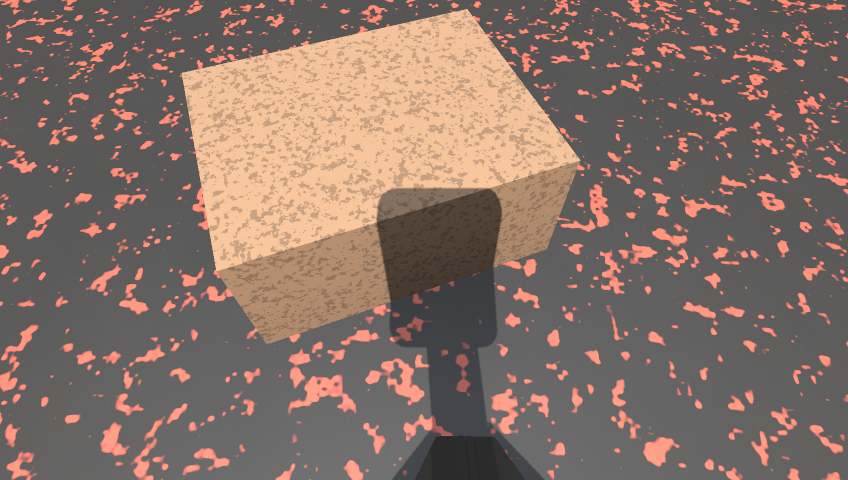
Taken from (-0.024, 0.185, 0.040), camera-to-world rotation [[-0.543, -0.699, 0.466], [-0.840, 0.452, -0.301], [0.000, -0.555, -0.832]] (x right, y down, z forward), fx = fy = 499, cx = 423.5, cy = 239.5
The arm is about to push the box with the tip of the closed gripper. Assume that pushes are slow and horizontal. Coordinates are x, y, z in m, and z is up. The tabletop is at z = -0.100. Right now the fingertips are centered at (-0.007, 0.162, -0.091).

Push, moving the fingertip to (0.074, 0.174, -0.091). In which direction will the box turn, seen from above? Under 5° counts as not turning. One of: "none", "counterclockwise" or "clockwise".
clockwise

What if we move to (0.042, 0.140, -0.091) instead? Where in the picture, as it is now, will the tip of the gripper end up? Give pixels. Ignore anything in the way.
(429, 259)

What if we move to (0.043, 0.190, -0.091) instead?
(278, 339)
